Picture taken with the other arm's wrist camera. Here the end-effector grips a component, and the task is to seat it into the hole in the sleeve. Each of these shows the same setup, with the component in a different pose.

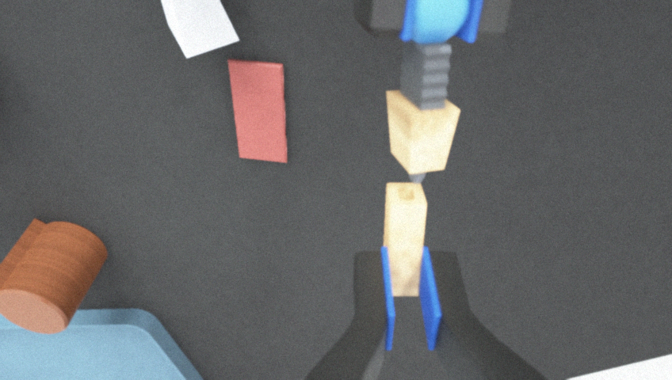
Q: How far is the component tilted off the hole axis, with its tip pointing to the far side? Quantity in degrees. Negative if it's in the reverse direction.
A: +1
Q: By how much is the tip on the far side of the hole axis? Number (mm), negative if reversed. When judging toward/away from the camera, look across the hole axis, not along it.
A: -0.8
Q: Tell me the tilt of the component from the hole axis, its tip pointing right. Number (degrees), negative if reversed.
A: 0
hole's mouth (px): (406, 193)
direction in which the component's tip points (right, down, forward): [0.00, 0.87, 0.49]
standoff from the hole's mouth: 3.6 mm

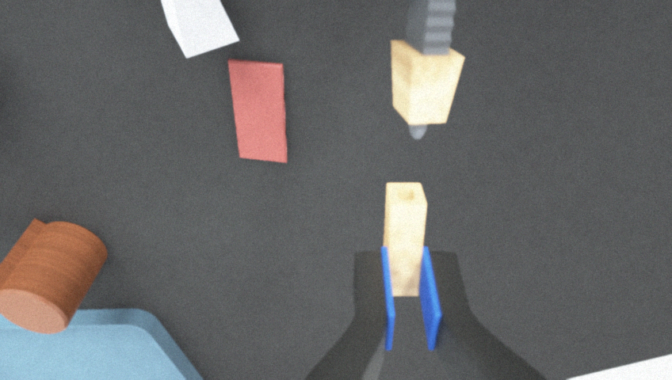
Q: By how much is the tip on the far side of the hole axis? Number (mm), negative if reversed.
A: -0.2
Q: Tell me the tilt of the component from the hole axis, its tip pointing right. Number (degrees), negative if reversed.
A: -2
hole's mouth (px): (406, 193)
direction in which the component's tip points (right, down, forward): [-0.04, 0.89, 0.46]
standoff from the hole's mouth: 13.6 mm

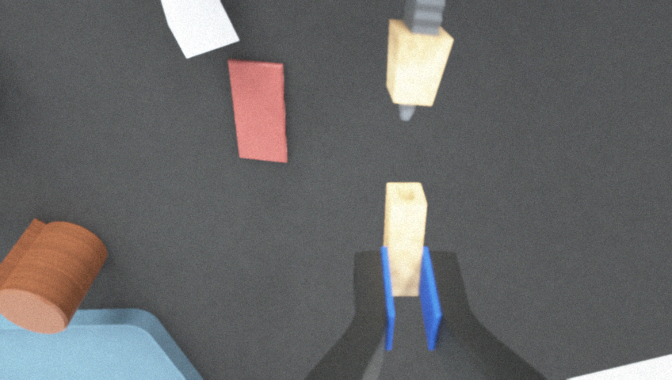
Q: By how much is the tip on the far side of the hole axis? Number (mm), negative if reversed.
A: +0.7
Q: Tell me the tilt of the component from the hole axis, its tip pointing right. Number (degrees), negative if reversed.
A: -6
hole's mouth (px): (406, 193)
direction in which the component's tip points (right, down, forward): [-0.10, 0.88, 0.46]
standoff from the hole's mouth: 17.1 mm

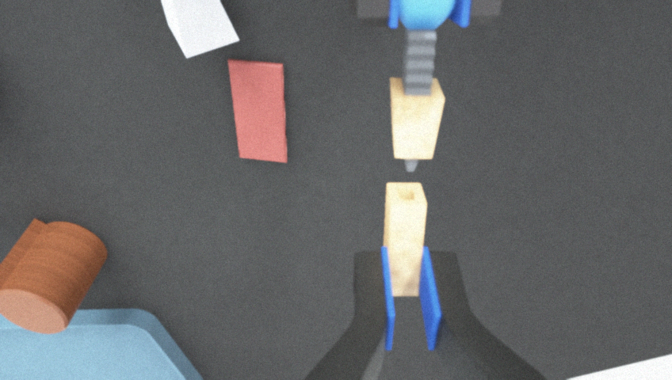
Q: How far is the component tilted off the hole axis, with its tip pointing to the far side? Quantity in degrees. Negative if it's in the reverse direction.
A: 0
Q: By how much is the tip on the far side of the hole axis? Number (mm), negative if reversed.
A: +1.6
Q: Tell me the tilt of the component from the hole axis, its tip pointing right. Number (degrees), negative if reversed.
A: 0
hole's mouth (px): (406, 193)
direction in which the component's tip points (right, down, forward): [0.00, 0.89, 0.46]
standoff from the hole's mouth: 5.3 mm

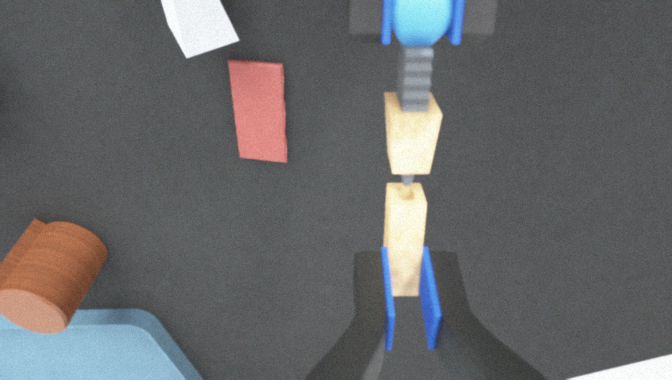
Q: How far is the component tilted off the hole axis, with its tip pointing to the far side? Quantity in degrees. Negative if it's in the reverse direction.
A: 0
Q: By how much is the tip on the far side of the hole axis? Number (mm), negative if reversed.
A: -0.2
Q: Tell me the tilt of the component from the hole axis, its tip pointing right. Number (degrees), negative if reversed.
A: 0
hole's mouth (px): (406, 193)
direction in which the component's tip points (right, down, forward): [0.00, 0.89, 0.46]
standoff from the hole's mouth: 2.6 mm
